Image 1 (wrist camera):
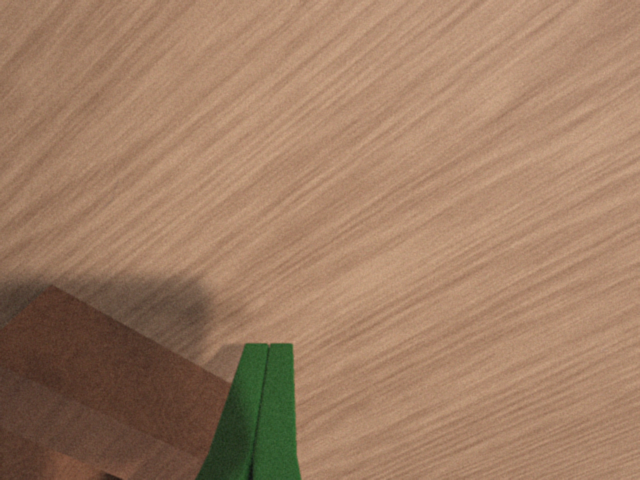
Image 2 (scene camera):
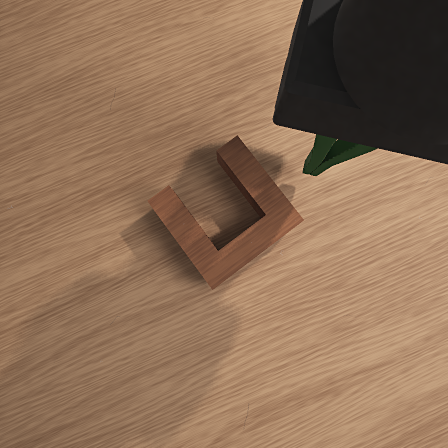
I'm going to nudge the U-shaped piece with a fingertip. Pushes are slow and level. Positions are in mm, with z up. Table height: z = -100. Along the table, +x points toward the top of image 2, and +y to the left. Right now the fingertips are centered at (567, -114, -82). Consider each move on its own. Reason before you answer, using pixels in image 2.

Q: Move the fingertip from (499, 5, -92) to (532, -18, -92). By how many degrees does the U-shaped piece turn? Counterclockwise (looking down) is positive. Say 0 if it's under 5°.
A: Center of mass: (230, 219)
Path: (158, 257) to (186, 214)
Looking along the push, its line passes 31 mm left of the center of mass.
Pushing on the left turns it clockwise.
Answer: -17

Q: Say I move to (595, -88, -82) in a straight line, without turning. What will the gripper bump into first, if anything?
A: Path of the gripper's tip: (310, 168) to (276, 133)
Height above the table: 18 mm to 18 mm
Nothing is in the way.
Answer: Nothing

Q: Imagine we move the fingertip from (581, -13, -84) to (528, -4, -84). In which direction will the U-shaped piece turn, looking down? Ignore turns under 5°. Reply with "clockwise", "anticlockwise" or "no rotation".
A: Center of mass: (230, 219)
Path: (180, 152) to (167, 219)
Looking along the push, its line passes 47 mm right of the center of mass.
Pushing on the right turns it counterclockwise.
Answer: anticlockwise

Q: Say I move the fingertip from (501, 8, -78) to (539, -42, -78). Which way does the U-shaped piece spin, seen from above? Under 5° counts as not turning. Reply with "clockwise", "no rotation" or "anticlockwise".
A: Center of mass: (230, 219)
Path: (148, 254) to (217, 203)
Looking along the push, its line passes 15 mm left of the center of mass.
Pushing on the left turns it clockwise.
Answer: clockwise

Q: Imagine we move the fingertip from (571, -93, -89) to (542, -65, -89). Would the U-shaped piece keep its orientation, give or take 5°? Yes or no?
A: Center of mass: (230, 219)
Path: (281, 166) to (246, 202)
The line of the push goes through the center of mass.
That leaves almost no lever to turn it.
Answer: Yes

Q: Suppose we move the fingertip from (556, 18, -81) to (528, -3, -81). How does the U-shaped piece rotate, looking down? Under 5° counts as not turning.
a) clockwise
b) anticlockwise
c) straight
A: Center of mass: (230, 219)
Path: (138, 181) to (165, 218)
Looking along the push, its line passes 39 mm right of the center of mass.
Pushing on the right turns it counterclockwise.
Answer: b
